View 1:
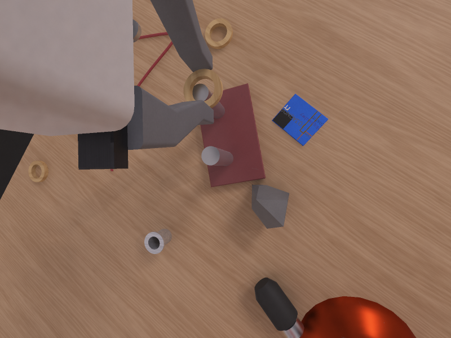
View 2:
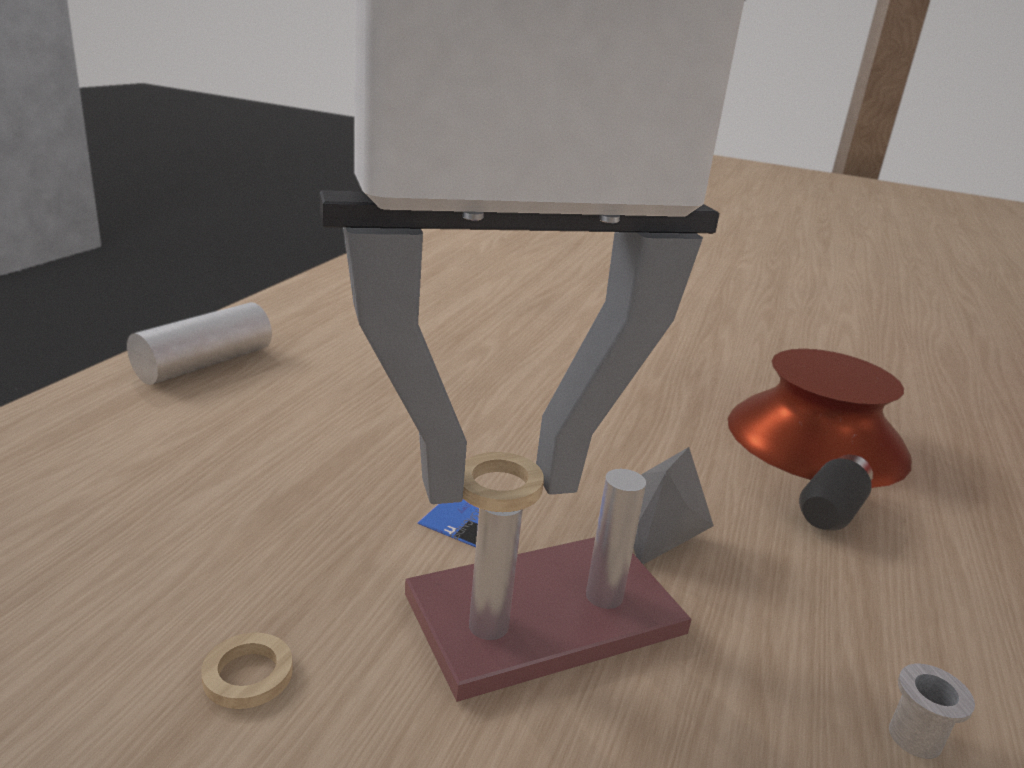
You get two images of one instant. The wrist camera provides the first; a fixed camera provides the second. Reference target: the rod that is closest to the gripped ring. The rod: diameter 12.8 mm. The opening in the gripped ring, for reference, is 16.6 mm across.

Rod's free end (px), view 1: (199, 93)
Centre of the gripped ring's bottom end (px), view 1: (204, 91)
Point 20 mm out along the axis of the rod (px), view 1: (187, 80)
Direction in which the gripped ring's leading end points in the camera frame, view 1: [0.24, 0.02, 0.97]
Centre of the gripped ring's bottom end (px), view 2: (499, 487)
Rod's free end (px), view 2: (501, 503)
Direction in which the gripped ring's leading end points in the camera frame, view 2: [-0.06, 0.89, 0.44]
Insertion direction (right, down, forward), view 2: [-0.09, 0.89, 0.44]
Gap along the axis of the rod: 3 mm
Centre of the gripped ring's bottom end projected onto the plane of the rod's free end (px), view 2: (498, 494)
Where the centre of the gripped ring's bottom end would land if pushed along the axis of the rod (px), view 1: (205, 92)
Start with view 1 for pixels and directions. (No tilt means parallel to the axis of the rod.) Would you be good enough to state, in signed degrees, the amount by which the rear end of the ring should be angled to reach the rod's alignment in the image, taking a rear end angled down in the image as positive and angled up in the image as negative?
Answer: +2°
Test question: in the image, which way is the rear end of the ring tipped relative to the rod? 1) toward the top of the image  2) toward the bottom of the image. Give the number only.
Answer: 1
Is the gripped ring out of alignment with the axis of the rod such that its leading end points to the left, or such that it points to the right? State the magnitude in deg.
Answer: 0°
